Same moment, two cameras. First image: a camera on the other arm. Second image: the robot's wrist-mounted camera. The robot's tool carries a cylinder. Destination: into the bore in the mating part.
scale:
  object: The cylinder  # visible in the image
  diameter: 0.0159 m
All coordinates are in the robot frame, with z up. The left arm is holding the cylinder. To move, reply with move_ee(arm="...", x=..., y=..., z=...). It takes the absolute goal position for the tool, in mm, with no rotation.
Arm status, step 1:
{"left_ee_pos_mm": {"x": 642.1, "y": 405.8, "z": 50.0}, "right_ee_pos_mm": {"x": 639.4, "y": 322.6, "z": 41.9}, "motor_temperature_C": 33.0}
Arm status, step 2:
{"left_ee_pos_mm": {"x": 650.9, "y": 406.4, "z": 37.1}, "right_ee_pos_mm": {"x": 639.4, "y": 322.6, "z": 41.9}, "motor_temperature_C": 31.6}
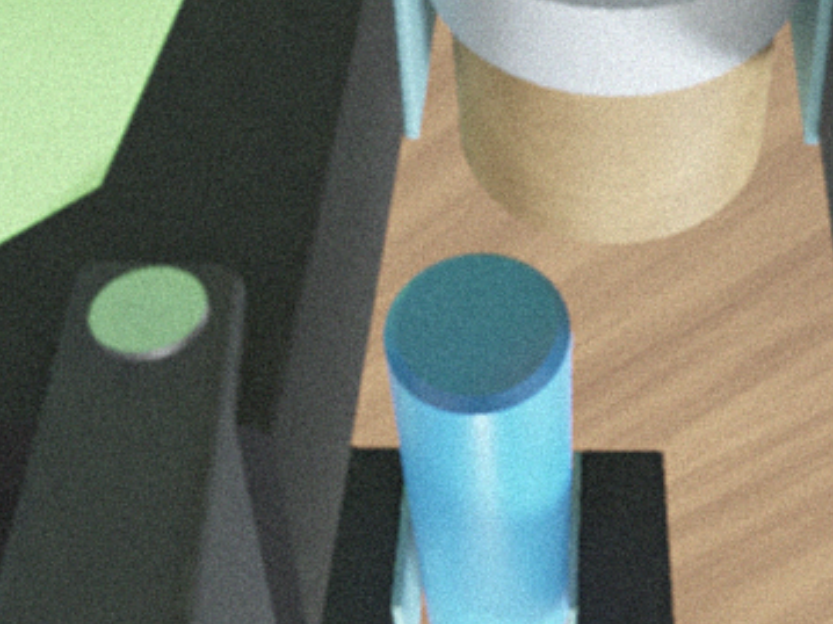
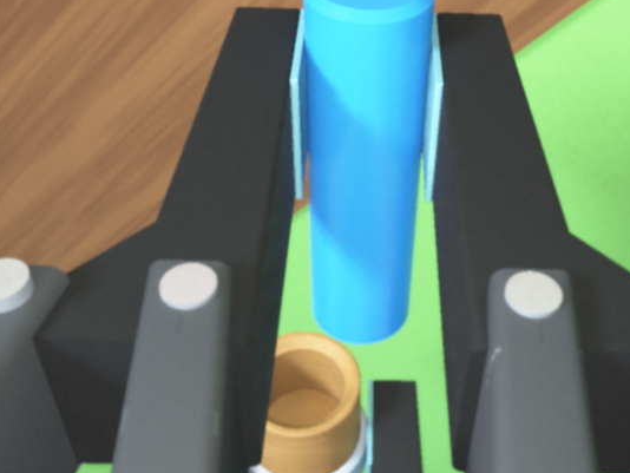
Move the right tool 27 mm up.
move_ee(arm="right", x=639.4, y=322.6, z=68.9)
